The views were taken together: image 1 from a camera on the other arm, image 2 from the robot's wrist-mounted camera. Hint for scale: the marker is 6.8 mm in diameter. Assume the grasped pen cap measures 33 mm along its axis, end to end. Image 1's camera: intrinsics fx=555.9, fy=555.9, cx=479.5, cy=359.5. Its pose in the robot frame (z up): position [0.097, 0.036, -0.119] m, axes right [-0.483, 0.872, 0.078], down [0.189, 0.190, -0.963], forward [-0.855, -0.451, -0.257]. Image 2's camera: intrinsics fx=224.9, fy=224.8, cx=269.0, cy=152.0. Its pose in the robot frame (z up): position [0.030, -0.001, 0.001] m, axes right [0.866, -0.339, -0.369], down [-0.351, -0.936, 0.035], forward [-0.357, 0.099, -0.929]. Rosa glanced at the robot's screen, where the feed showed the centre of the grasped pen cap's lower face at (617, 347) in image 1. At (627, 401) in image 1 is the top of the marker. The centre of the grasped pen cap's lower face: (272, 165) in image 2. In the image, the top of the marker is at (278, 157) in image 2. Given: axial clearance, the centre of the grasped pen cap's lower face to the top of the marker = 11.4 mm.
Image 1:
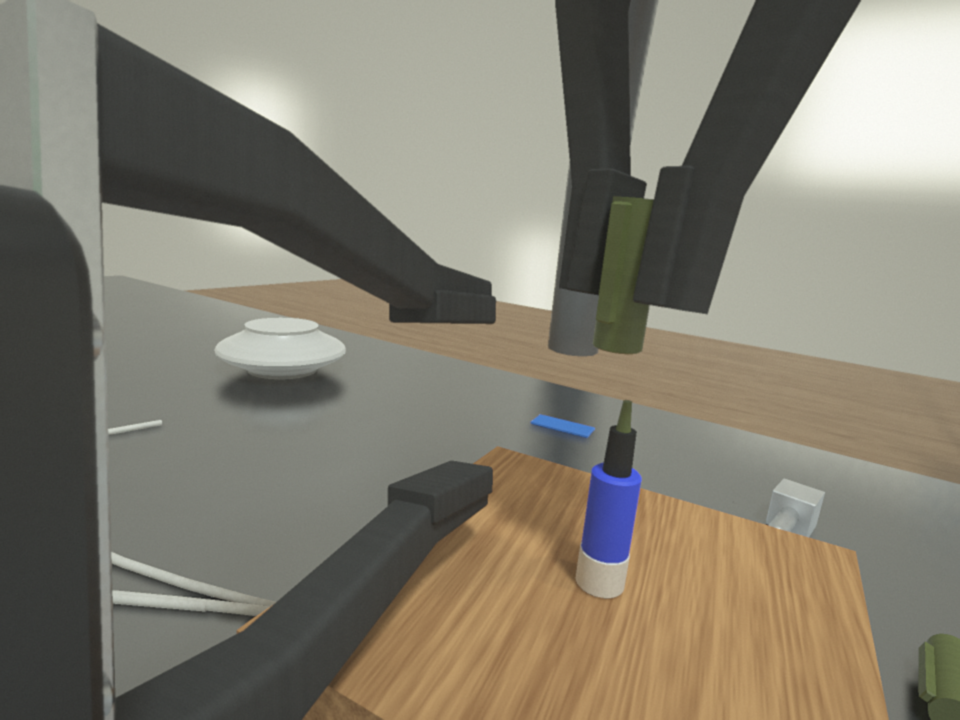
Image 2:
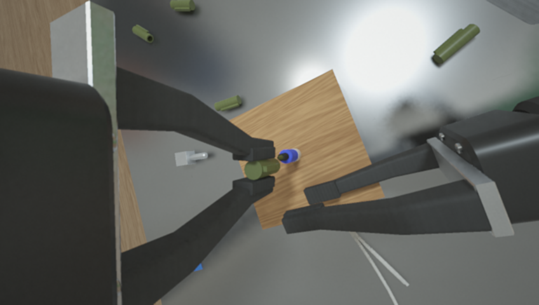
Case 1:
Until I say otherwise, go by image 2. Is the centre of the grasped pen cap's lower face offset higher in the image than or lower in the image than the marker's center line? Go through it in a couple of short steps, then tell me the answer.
Leading end at (272, 165), marker at (278, 157)
Gap along the axis ≈ 11.4 mm
Pushed straight on, it lands at (278, 164)
Its miss has a component of 6.4 px down in the image
Scale that way ≈ 1.33 px/mm
Offset = 6.4 / 1.33 = 4.8 mm
So: Lower
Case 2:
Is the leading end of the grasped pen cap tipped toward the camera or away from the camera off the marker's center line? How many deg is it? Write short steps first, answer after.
Leading end at (272, 165)
30 mm back along its center line: (255, 169)
If it were straight, that would be at (254, 170)
The difference has a component of 0.9 px toward the camera
At about 1.55 px/mm, that's 0.9 / 1.55 = 0.6 mm
Its tail end leans asin(0.6 / 30) = 1° that way, so its leading end points away from the camera
So: Away, 1 degree
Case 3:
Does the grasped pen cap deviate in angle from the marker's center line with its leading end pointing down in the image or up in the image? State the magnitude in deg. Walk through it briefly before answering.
Leading end at (272, 165)
30 mm back along its center line: (255, 169)
If it were straight, that would be at (254, 170)
The difference has a component of 0.8 px up in the image
At about 1.73 px/mm, that's 0.8 / 1.73 = 0.5 mm
Its tail end leans asin(0.5 / 30) = 1° that way, so its leading end points down in the image
So: Down, 1 degree
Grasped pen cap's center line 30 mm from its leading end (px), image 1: (637, 213)
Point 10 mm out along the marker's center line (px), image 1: (634, 359)
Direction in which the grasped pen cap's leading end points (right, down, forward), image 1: [-0.08, 0.96, 0.28]
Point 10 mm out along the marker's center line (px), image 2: (273, 158)
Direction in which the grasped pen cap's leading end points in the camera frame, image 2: [0.35, -0.02, 0.94]
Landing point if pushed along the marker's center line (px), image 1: (610, 394)
